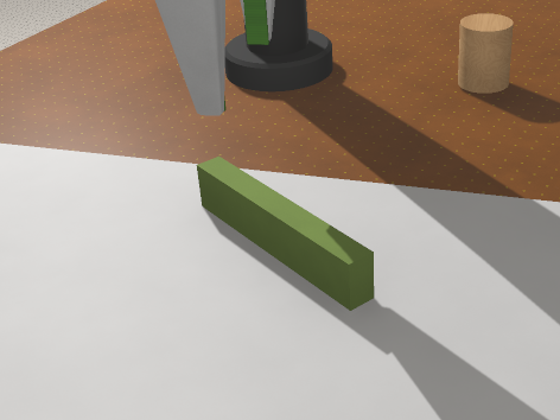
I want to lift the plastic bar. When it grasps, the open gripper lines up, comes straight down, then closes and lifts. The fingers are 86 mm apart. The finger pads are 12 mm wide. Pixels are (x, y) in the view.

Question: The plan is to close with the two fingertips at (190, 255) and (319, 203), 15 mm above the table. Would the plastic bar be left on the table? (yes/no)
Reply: no
